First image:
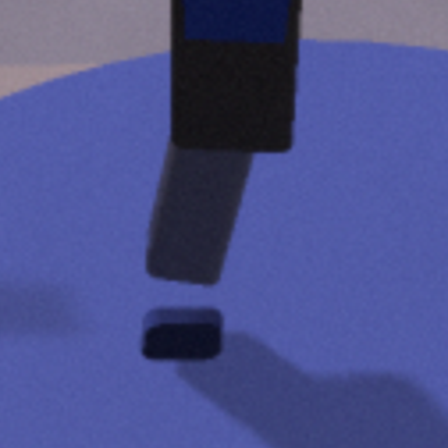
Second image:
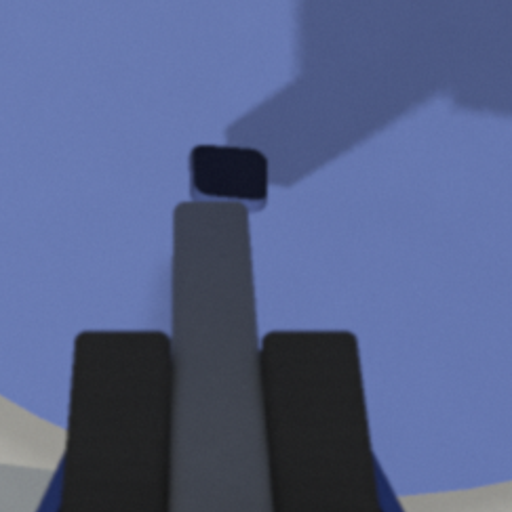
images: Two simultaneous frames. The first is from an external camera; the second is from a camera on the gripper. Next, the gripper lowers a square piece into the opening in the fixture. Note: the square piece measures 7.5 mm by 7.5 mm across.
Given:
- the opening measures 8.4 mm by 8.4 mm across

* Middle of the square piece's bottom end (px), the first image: (184, 253)
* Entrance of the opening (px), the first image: (182, 333)
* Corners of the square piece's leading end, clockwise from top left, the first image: (148, 219), (222, 230), (220, 287), (144, 277)
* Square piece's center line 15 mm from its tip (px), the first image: (209, 153)
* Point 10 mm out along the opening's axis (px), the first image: (177, 257)
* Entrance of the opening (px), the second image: (228, 179)
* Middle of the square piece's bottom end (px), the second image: (210, 235)
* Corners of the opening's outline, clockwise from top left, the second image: (188, 142), (268, 150), (267, 214), (189, 207)
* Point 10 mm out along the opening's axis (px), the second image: (211, 237)
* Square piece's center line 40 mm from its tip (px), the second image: (217, 456)
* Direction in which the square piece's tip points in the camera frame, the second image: [0.00, -0.52, 0.85]
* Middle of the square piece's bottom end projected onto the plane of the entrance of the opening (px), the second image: (228, 173)
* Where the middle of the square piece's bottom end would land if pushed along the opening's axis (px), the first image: (189, 333)
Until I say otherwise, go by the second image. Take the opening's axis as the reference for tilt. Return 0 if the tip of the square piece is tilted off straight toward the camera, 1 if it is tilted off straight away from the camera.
1
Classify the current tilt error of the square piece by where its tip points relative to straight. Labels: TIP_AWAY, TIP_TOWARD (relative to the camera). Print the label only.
TIP_AWAY
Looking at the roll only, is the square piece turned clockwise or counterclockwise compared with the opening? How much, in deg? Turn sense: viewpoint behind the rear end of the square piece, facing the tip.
0.0 degrees
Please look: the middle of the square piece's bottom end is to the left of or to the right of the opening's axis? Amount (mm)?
Left, 0.2 mm
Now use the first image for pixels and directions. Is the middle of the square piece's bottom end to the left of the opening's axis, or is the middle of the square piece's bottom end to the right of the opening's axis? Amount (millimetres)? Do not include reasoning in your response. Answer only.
Right, 0.7 mm
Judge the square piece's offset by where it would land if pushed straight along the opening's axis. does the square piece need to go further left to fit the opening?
yes
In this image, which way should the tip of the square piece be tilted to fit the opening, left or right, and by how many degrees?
Right, 11.5 degrees
